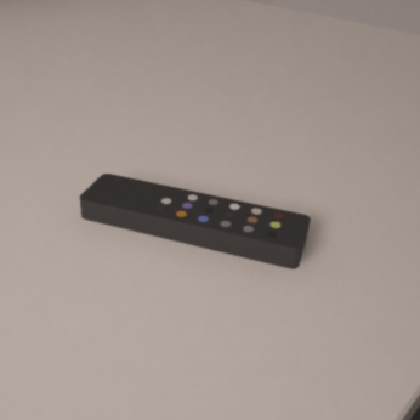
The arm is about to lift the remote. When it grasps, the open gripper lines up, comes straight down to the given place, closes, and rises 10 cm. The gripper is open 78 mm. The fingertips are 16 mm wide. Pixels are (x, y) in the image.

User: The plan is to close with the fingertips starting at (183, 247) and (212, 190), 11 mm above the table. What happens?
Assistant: It's held firmly, and lifts cleanly.
